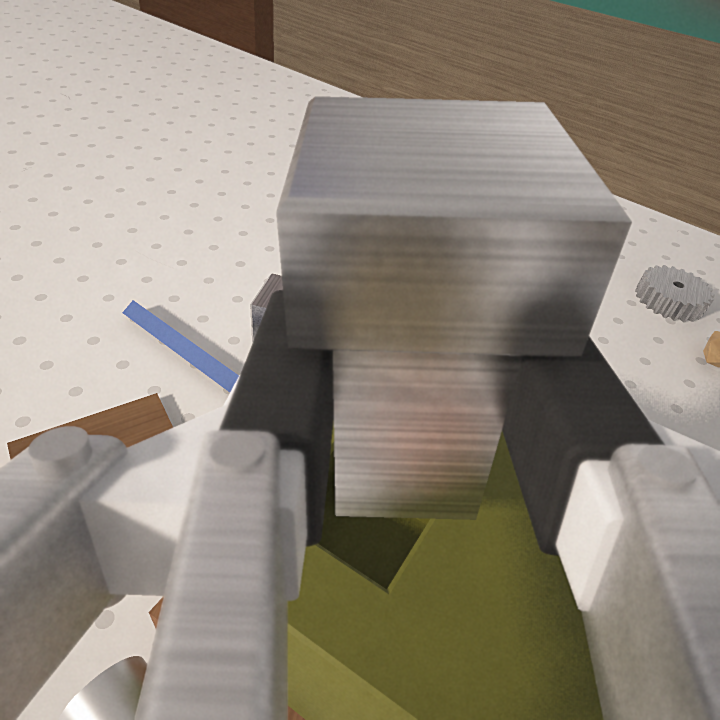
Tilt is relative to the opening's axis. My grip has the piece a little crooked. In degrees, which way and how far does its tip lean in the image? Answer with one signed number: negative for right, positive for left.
-5°
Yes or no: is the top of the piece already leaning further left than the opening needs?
yes
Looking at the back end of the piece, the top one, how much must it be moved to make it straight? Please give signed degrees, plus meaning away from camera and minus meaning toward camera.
-2°
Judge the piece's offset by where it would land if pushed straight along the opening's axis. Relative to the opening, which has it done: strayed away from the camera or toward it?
toward
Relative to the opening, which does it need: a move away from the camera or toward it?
away
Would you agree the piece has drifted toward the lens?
Yes
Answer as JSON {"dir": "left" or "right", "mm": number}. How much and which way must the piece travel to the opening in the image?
{"dir": "left", "mm": 6}
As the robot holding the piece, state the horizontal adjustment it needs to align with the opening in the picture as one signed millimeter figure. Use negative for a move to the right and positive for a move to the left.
+6 mm
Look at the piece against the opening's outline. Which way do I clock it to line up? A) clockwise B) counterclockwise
A
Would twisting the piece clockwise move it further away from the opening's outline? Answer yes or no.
No
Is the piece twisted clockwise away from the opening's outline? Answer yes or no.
No
